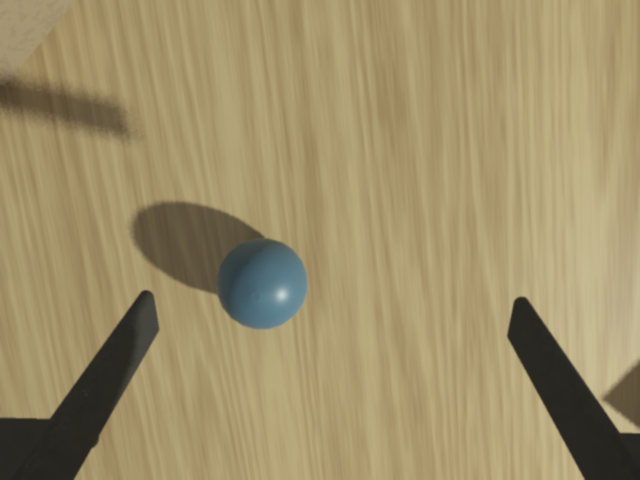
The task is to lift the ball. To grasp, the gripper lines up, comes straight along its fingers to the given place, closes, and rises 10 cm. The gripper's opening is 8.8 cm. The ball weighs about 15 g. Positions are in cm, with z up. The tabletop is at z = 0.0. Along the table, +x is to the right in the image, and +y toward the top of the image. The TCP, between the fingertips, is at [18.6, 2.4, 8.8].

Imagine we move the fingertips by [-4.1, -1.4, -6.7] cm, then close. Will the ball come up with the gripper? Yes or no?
Yes
